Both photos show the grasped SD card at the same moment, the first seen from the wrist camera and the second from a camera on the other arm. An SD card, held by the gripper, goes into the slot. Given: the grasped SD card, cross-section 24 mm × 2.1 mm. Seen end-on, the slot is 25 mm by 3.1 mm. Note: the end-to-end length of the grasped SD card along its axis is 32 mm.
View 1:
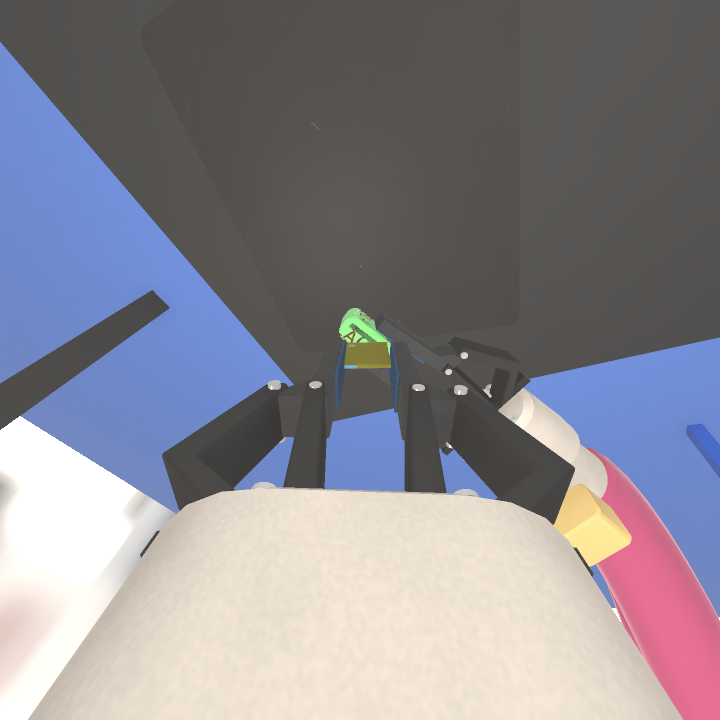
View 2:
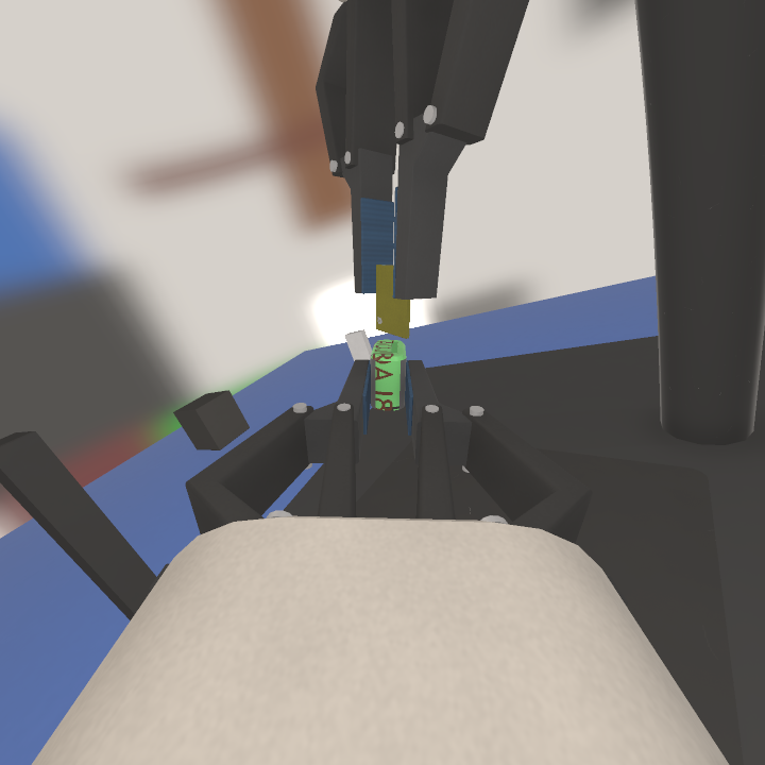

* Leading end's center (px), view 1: [366, 343]
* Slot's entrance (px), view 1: [366, 336]
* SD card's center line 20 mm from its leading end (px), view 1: [367, 357]
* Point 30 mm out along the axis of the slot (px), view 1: [366, 355]
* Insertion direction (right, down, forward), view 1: [0.03, -0.40, 0.92]
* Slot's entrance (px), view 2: [394, 346]
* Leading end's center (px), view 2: [391, 333]
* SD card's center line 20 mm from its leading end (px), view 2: [392, 292]
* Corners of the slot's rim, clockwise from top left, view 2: [391, 340], [397, 340], [397, 352], [391, 352]
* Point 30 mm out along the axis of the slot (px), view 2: [396, 284]
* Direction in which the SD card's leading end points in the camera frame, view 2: [-0.01, 0.93, 0.37]
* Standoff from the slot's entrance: 6.7 mm
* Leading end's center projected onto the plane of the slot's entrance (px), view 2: [391, 347]
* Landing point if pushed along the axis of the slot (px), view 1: [366, 340]

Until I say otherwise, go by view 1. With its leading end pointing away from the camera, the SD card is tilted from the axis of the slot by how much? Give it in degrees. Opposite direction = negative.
-1

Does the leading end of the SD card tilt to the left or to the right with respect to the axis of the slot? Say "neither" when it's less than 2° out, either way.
neither

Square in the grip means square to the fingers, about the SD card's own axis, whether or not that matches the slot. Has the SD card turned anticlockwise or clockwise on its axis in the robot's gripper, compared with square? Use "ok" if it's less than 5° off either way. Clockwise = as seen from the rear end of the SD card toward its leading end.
ok

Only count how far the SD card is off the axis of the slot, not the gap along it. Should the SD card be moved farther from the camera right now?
No

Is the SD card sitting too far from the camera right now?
Yes

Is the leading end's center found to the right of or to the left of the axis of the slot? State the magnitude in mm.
0.3 mm right

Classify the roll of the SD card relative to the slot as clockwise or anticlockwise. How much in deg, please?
39° anticlockwise

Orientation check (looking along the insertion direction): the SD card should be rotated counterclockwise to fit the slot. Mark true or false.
False
